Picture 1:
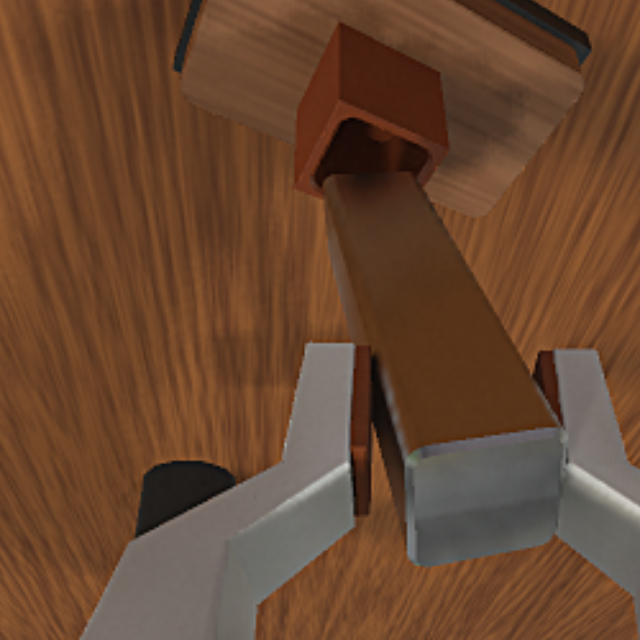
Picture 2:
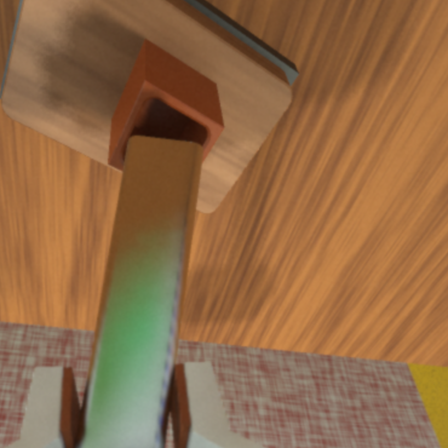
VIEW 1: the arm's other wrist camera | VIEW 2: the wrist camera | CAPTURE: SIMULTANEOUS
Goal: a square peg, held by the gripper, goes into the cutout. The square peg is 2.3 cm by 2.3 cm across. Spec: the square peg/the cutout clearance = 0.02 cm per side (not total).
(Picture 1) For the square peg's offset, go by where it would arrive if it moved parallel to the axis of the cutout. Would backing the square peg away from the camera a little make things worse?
Yes

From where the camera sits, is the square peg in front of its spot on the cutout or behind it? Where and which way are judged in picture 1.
behind

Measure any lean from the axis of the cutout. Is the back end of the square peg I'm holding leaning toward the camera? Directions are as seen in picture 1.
Yes.

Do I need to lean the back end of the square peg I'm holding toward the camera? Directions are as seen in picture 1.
No.

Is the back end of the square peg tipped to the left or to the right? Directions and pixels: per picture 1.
right

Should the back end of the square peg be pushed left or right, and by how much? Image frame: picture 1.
Left, 7.9°

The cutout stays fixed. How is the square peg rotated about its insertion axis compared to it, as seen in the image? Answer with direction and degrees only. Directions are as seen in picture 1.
counterclockwise 26.3 degrees
